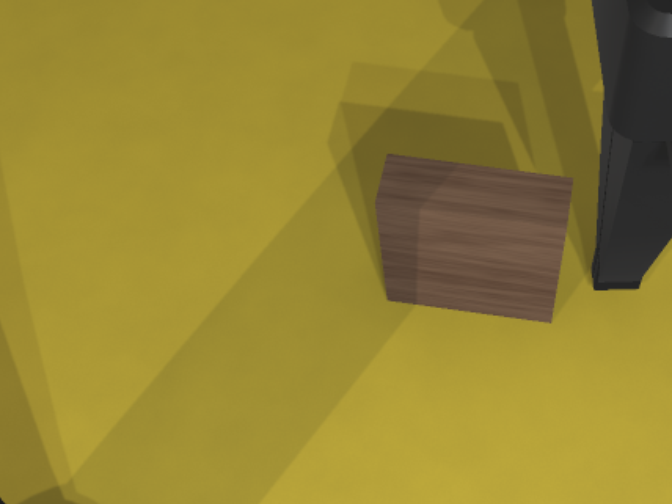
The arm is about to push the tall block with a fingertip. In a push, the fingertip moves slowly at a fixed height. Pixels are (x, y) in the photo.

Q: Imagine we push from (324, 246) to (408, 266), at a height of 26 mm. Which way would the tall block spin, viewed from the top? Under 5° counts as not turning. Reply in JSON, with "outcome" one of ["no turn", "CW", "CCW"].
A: {"outcome": "CCW"}
